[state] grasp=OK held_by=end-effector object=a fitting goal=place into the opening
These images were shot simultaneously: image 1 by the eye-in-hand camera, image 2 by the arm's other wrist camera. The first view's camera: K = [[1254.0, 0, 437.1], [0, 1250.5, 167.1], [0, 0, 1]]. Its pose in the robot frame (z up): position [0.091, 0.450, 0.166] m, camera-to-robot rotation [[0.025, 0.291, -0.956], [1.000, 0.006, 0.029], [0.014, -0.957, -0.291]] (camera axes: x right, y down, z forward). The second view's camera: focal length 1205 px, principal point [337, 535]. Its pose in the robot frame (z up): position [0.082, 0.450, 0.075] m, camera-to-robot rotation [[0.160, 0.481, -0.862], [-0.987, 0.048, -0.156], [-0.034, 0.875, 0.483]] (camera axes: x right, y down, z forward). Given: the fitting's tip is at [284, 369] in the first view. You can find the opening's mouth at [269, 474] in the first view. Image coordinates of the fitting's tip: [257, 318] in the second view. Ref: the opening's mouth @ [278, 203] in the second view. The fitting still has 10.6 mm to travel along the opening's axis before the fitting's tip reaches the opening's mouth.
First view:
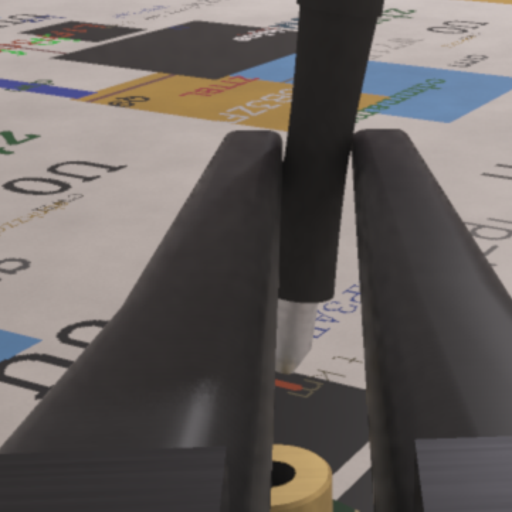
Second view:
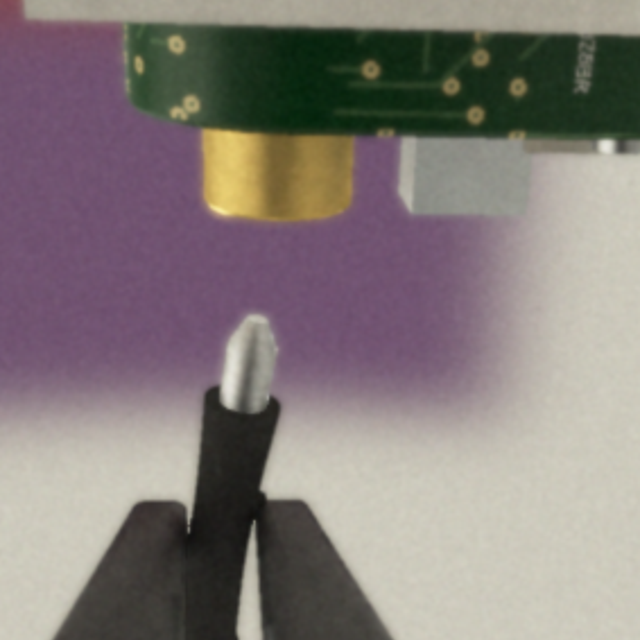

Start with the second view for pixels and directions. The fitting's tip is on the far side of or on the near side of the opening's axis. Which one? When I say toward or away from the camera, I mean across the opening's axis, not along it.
far side
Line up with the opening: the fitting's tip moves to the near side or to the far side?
near side
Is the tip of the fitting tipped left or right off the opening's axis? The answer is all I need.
right
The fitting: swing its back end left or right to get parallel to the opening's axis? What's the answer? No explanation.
right
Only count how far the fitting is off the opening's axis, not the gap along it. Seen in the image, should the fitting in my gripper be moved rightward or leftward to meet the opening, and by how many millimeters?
Rightward, 1.7 mm
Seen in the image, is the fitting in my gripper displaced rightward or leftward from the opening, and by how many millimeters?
Leftward, 1.7 mm
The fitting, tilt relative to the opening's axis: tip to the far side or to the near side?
near side
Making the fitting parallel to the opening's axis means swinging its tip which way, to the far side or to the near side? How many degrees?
4° to the far side
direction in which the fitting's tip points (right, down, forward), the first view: [-0.17, 0.96, 0.21]
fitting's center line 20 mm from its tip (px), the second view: [224, 506]
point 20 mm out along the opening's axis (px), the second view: [275, 421]
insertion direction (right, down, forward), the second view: [0.03, -0.88, -0.48]
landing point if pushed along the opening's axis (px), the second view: [257, 198]
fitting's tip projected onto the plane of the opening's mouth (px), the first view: [286, 464]
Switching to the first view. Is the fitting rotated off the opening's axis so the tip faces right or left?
left
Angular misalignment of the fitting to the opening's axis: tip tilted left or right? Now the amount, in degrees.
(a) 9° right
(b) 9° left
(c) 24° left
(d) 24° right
b
